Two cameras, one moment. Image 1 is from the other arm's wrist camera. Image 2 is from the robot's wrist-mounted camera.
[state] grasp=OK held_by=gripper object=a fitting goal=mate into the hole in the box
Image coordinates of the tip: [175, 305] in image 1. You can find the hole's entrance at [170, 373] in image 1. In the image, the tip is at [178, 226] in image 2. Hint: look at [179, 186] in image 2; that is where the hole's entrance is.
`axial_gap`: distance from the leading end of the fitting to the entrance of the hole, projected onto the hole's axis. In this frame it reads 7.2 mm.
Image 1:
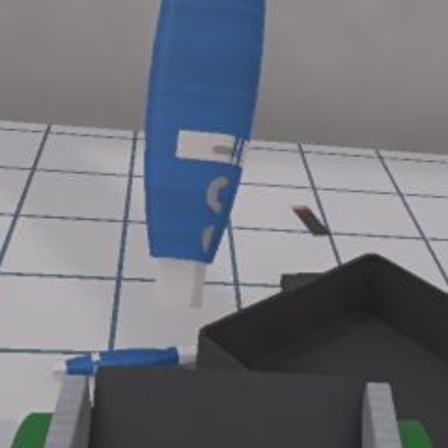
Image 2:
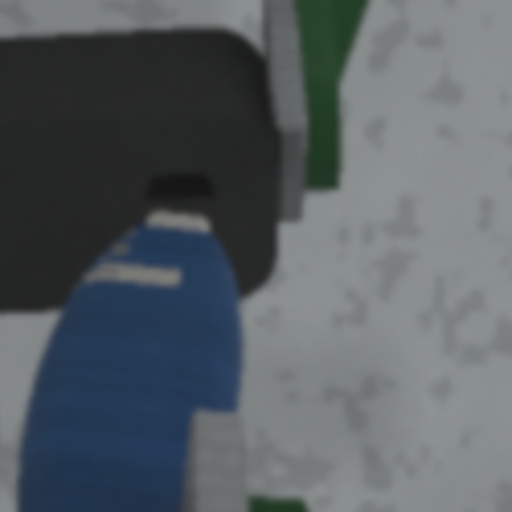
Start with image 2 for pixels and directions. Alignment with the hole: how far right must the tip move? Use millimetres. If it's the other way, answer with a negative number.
0.0
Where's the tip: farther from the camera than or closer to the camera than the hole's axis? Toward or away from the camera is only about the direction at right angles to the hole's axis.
Closer
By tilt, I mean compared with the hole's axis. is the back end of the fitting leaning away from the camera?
no
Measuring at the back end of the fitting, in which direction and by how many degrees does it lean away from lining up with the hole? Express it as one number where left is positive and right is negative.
+5°
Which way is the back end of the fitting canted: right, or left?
It's canted left.
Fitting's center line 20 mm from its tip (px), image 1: [198, 123]
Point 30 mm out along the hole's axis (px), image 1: [191, 112]
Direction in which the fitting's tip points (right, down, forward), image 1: [-0.12, 0.99, -0.08]
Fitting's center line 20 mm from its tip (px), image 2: [150, 337]
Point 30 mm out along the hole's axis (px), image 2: [175, 425]
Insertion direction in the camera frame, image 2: [0.01, -0.48, 0.88]
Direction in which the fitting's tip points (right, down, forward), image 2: [0.09, -0.31, 0.95]
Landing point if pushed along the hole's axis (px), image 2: [179, 178]
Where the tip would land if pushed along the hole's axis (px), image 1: [169, 373]
